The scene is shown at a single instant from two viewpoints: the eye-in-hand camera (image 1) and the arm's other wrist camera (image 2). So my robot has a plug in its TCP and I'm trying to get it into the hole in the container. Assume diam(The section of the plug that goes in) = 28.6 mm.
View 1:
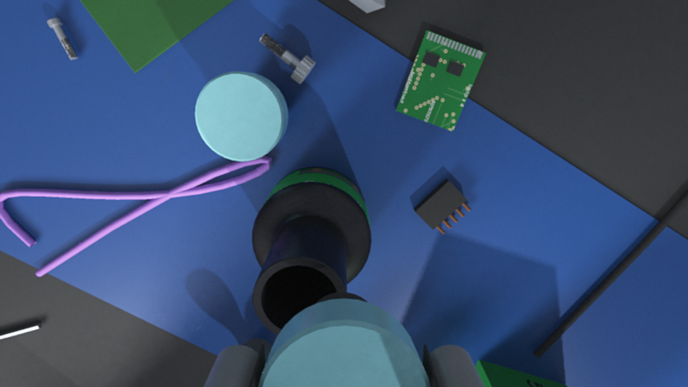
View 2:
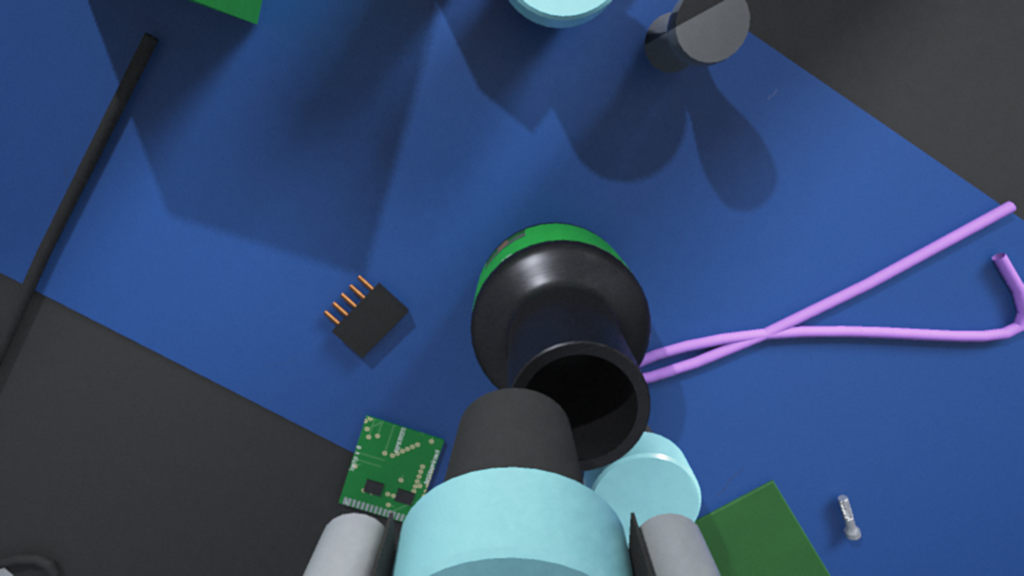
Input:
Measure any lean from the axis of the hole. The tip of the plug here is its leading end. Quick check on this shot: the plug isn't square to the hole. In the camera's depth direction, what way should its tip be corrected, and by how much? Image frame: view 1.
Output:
Toward the camera, 13°
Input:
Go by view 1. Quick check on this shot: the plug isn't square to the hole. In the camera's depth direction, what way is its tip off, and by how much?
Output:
Away from the camera, 13°
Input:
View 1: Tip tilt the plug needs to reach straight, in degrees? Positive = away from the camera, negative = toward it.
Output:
-13°
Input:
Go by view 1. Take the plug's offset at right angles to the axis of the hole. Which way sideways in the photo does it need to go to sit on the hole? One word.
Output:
left
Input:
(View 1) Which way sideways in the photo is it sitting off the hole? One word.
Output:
right
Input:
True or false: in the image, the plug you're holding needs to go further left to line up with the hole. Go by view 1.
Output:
True
